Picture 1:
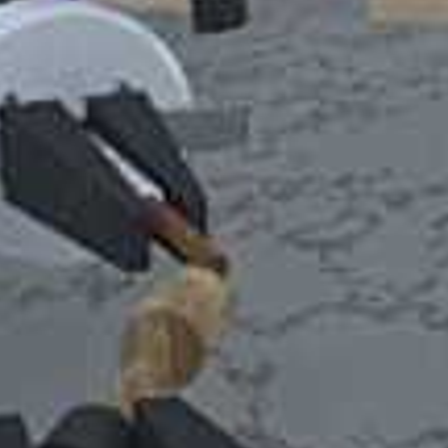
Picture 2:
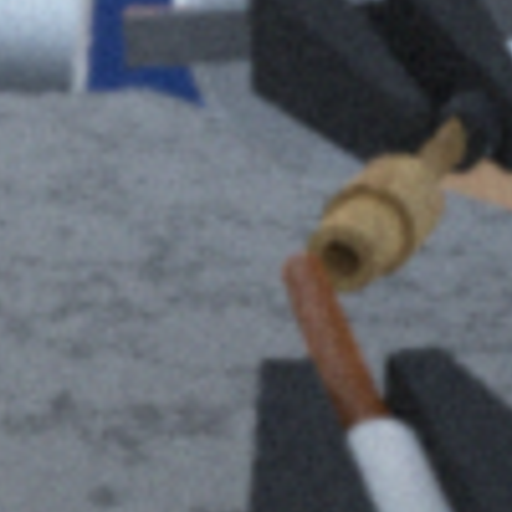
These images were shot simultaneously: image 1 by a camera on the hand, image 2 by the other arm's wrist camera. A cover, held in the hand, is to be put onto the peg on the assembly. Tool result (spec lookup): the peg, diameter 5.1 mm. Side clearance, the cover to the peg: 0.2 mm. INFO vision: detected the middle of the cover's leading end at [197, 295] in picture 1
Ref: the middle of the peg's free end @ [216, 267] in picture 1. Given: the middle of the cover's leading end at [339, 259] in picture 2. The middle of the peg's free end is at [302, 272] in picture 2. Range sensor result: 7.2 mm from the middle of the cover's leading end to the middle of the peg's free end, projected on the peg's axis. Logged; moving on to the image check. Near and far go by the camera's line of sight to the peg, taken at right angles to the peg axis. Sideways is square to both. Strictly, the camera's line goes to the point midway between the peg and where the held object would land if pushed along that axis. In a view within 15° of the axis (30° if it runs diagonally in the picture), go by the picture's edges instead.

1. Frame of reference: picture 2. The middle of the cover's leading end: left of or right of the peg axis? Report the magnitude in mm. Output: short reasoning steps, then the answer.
Leading end at [339, 259], peg at [302, 272]
Gap along the axis ≈ 7.2 mm
Pushed straight on, it lands at [350, 281]
Its miss has a component of 40.2 px right
Scale that way ≈ 8.43 px/mm
Offset = 40.2 / 8.43 = 4.8 mm
Answer: Right, 4.8 mm
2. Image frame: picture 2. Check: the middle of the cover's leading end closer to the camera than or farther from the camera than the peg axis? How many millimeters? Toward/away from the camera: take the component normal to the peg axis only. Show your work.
Picture 2: leading end at [339, 259], peg at [302, 272]
Picture 1: leading end at [197, 295], peg at [216, 267]
Let g be the gap along the axis, d the offset away from picture 2's camera, and s the offset to the right in picture 2
s ≈ 4.8 mm
In picture 2 it looks -0.3 mm out along the axis: 0.41 g - 0.91 d + 0.03 s = -0.3
In picture 1 it looks 0.8 mm out along the axis: 0.45 g + 0.37 d - 0.81 s = 0.8
Solving: g = 7.3 mm, d = 3.8 mm
Answer: Farther, 3.8 mm
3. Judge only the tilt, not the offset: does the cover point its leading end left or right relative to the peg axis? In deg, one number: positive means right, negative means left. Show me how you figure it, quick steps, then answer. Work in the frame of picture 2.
Leading end at [339, 259]
50 mm back along its center line: [450, 147]
If it were straight, that would be at [285, 146]
The difference has a component of 149.0 px right
At about 6.21 px/mm, that's 149.0 / 6.21 = 24.0 mm
Its rear end leans asin(24.0 / 50) = 29° that way, so its leading end points left
Answer: -29
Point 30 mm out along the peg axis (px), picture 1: [281, 328]
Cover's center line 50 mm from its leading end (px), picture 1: [104, 432]
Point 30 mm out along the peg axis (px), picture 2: [270, 192]
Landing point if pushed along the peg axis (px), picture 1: [184, 281]
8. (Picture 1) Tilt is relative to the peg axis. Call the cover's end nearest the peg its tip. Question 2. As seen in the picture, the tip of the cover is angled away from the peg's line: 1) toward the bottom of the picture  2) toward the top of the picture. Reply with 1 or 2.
2
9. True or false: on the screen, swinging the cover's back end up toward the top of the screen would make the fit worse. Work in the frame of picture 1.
False
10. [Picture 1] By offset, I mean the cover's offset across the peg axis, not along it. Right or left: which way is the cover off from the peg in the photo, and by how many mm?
Left, 5.7 mm
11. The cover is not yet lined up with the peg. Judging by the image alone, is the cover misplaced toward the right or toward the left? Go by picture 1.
Toward the left
